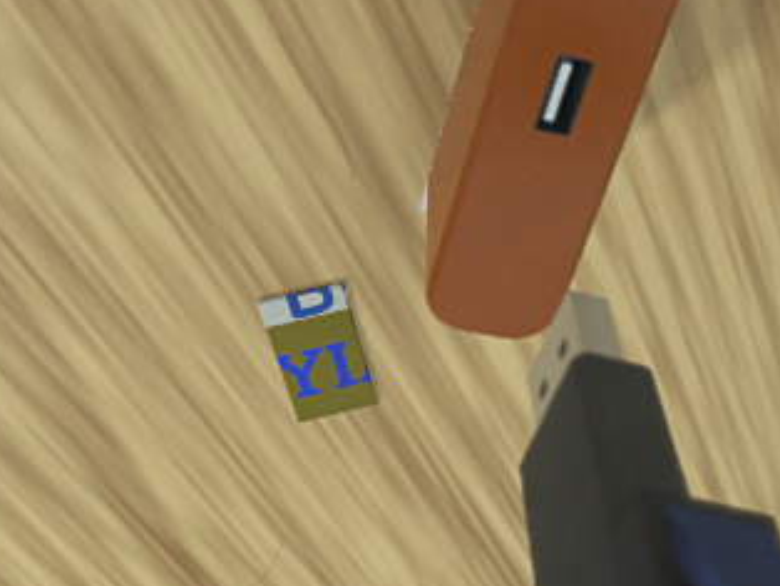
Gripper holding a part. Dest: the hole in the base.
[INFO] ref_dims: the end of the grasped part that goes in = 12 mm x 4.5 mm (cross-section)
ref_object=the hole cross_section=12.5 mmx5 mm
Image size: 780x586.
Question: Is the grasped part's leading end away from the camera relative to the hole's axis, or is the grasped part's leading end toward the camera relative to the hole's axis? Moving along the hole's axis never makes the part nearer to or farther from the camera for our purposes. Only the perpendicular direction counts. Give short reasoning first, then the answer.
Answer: Leading end at (566, 338), hole at (563, 96)
Gap along the axis ≈ 55.6 mm
Pushed straight in, it lands at (527, 88)
Its miss has a component of 14.5 px toward the camera
Scale that way ≈ 5.97 px/mm
Offset = 14.5 / 5.97 = 2.4 mm
=> toward

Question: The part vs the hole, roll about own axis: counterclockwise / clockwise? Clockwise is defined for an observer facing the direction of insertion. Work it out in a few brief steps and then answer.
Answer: Across its leading end, its midline runs from (546, 333) to (586, 343)
Matched to the hole, that would run from (545, 334) to (587, 341)
So it's rolled about 5° clockwise
=> clockwise

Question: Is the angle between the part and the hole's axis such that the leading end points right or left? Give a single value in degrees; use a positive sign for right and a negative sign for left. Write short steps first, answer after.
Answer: Leading end at (566, 338)
20 mm back along its center line: (597, 482)
If it were straight, that would be at (590, 489)
The difference has a component of 8.3 px right
At about 11.48 px/mm, that's 8.3 / 11.48 = 0.7 mm
Its tail end leans asin(0.7 / 20) = 2° that way, so its leading end points left
=> -2

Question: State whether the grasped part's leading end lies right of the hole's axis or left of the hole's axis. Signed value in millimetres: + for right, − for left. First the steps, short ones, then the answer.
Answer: Leading end at (566, 338), hole at (563, 96)
Gap along the axis ≈ 55.6 mm
Pushed straight in, it lands at (527, 88)
Its miss has a component of 34.0 px left
Scale that way ≈ 6.79 px/mm
Offset = 34.0 / 6.79 = 5.0 mm
=> -5.0
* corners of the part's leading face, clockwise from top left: (568, 287), (609, 297), (565, 386), (525, 377)
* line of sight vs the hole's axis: 29°
